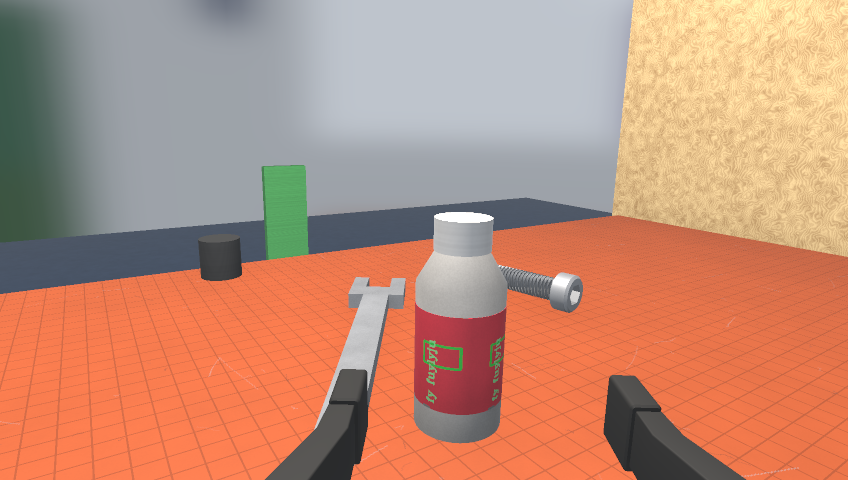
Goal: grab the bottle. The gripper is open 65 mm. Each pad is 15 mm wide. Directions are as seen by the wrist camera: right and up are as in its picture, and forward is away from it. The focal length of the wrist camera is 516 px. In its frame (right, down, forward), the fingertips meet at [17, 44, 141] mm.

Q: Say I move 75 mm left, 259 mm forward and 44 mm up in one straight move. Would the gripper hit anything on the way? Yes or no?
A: Yes

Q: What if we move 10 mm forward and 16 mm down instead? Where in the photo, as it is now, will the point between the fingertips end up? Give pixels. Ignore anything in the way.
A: [482, 445]

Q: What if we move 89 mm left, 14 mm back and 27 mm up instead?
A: [133, 309]

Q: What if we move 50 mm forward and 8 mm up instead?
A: [470, 339]

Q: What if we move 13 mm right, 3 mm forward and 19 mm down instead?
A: [532, 466]

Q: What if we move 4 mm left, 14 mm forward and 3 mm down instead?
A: [466, 397]
